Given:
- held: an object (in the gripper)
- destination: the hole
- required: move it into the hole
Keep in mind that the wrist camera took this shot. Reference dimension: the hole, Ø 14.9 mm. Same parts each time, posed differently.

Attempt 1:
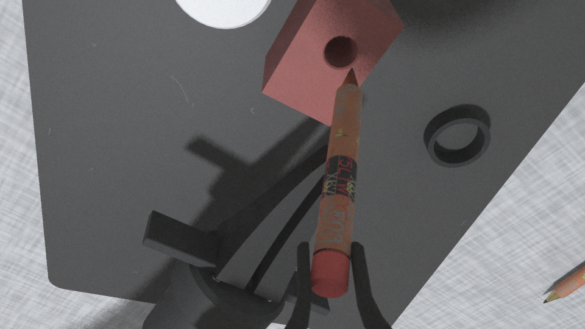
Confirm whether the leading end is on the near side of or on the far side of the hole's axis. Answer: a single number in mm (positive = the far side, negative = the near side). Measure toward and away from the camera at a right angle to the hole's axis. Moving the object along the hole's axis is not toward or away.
1.6
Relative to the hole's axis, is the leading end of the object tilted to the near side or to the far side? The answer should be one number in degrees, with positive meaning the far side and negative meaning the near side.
-7
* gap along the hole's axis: 14.5 mm

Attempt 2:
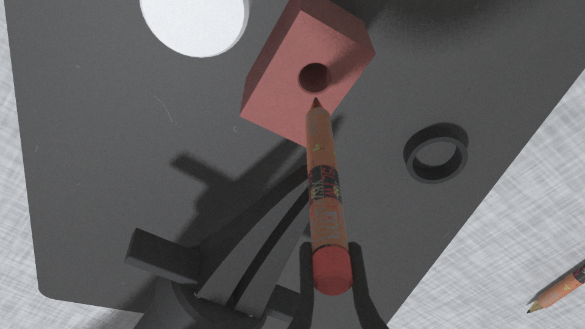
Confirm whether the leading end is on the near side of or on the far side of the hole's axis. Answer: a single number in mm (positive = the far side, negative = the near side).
4.5
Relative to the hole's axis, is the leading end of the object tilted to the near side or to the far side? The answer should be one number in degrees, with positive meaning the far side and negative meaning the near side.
0
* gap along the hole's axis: 9.6 mm
